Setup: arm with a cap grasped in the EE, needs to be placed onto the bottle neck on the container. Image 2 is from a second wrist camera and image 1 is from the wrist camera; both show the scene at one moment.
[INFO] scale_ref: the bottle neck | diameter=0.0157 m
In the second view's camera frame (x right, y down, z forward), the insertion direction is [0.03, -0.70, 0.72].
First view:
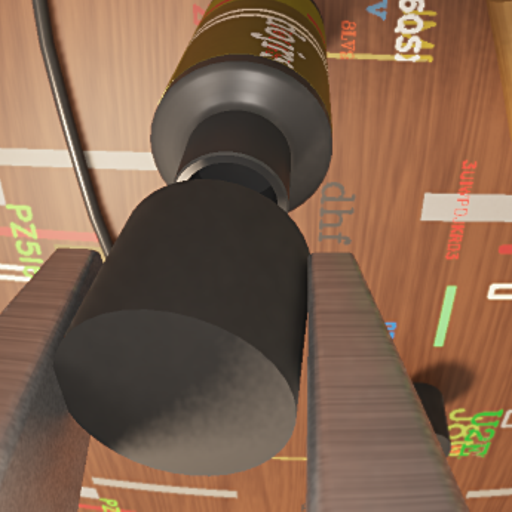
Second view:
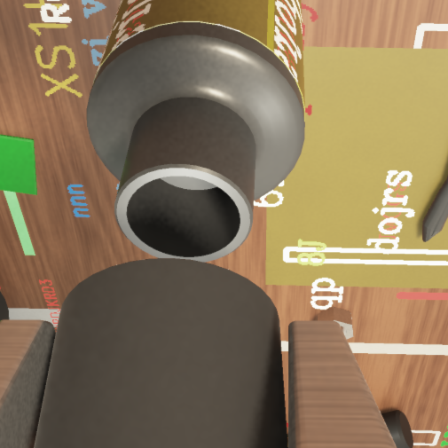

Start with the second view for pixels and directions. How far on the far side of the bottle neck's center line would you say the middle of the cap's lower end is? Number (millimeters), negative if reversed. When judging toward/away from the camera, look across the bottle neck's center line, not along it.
+1.4
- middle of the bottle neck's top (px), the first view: [228, 204]
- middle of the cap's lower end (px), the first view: [214, 262]
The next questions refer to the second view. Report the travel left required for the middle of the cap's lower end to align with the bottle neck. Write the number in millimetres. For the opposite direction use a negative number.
+0.3
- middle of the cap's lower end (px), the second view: [171, 325]
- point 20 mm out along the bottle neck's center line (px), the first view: [209, 307]
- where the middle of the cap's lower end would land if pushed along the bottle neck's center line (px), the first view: [228, 195]
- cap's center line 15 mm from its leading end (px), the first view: [186, 354]
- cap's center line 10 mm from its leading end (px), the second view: [165, 417]
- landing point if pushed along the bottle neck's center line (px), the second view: [184, 227]
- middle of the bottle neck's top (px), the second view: [183, 218]
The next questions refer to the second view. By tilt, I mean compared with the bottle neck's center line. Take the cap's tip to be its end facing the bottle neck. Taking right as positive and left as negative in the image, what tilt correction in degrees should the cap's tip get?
3.8°
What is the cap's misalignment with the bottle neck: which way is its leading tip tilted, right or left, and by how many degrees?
Left, 3.8 degrees
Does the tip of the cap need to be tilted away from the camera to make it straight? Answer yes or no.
yes
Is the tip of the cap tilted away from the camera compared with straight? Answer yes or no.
no
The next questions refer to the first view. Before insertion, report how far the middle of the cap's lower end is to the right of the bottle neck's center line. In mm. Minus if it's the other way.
-0.3
